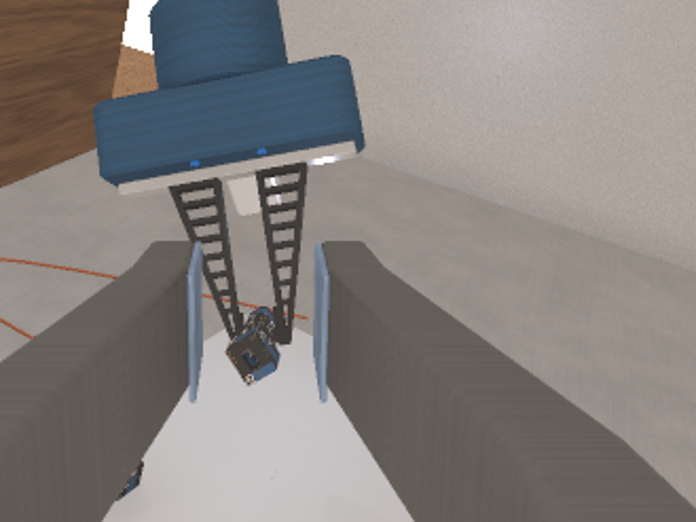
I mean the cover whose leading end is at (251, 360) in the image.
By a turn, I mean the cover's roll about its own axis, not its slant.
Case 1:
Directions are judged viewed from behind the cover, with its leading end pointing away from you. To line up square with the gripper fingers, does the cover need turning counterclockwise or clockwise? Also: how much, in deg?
counterclockwise, 22 deg
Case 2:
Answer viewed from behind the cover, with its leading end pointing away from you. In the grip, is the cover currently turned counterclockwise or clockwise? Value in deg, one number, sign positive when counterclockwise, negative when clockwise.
-22
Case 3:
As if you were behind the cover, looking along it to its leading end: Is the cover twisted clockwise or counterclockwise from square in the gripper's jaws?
clockwise
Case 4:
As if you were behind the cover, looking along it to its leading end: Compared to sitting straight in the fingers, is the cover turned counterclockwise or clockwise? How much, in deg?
clockwise, 22 deg
